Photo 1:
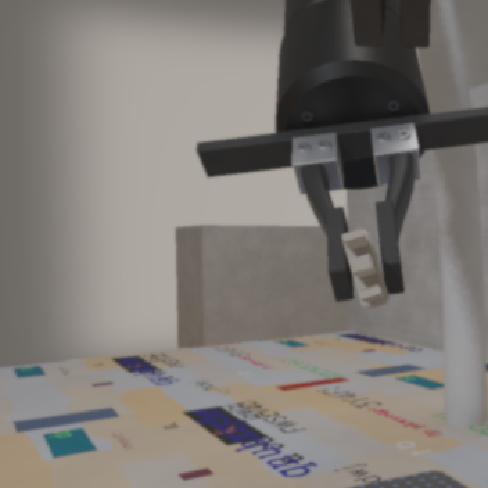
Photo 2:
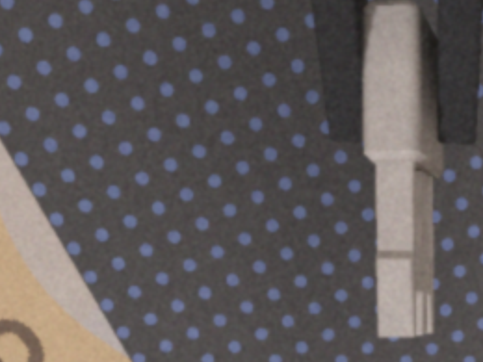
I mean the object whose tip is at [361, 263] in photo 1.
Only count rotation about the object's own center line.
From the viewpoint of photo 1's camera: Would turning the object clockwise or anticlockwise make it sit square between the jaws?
clockwise
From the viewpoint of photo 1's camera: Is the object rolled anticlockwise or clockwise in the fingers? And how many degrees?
anticlockwise, 9 degrees
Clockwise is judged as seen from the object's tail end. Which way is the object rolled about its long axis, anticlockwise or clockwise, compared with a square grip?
clockwise
